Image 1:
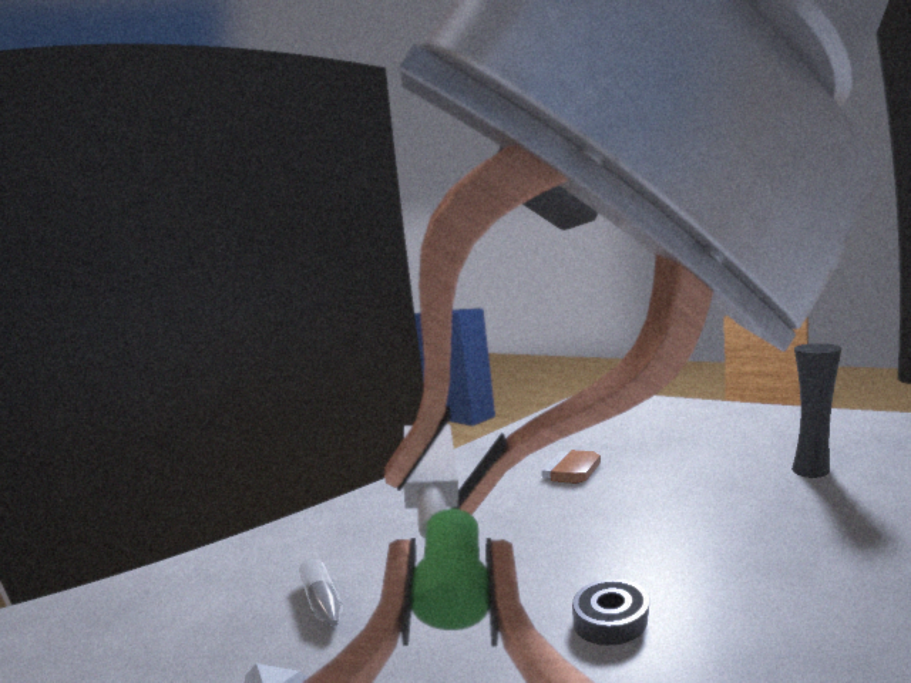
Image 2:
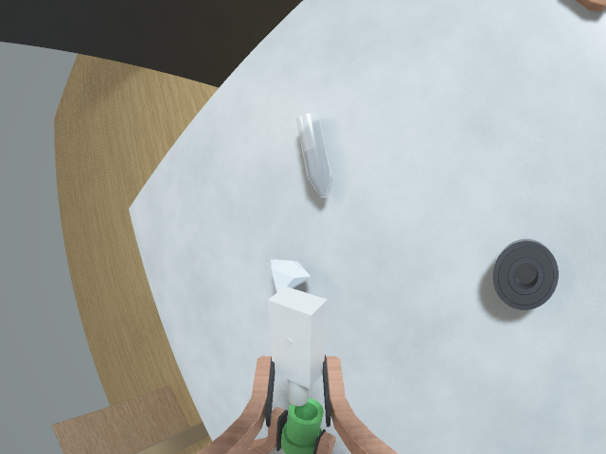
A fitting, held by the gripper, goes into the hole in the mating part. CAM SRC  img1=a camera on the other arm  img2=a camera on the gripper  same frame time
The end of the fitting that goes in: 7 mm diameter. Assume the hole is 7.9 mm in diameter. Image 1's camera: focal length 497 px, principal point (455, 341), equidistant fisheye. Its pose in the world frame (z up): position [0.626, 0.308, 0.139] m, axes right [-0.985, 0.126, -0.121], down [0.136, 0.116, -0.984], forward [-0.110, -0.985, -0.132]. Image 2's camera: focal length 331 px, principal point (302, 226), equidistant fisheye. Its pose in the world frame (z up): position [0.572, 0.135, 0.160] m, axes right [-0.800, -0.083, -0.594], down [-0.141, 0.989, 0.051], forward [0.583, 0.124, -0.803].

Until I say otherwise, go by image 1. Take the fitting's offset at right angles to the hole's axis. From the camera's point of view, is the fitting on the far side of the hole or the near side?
The far side
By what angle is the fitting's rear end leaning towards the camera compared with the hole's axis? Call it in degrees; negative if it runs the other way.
0
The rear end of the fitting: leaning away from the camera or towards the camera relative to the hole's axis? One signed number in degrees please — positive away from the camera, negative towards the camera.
0
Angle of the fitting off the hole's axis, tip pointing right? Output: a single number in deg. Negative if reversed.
6
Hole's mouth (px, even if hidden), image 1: (452, 528)
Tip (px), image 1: (433, 530)
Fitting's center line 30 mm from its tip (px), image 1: (428, 459)
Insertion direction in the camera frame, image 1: [-0.02, 0.34, -0.94]
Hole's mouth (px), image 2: (306, 410)
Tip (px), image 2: (298, 398)
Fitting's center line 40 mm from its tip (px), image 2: (297, 304)
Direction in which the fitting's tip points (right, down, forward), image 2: [0.00, 0.94, 0.35]
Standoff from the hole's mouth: 0.14 cm
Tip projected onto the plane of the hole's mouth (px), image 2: (298, 401)
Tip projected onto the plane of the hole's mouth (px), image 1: (433, 534)
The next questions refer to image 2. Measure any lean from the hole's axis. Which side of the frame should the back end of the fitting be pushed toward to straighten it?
Right
